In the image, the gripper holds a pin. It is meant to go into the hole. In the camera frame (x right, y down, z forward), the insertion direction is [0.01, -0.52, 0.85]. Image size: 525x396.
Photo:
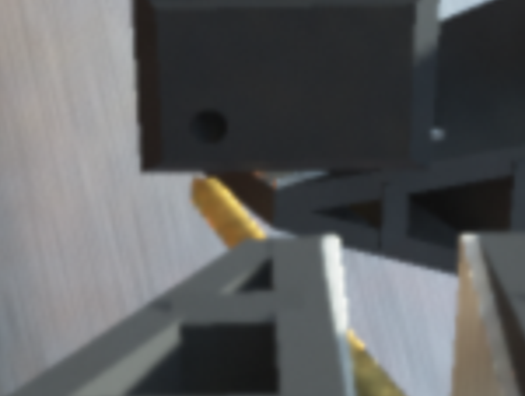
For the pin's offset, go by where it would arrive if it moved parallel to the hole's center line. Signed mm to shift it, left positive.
-1 mm

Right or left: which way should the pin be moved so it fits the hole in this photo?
right

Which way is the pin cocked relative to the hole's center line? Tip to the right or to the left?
Left

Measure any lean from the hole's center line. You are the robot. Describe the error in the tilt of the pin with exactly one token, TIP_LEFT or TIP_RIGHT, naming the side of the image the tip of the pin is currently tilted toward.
TIP_LEFT

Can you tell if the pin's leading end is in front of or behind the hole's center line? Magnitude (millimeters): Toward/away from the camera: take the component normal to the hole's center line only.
0 mm

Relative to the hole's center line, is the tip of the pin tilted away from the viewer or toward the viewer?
Away
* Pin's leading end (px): [194, 179]
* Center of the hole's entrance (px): [209, 127]
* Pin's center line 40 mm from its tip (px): [358, 375]
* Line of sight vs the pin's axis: 23°
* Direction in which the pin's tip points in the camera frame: [-0.26, -0.36, 0.90]
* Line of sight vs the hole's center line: 26°
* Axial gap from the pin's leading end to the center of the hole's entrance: 11 mm
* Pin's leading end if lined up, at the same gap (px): [207, 183]
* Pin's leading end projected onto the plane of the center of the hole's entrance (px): [196, 123]
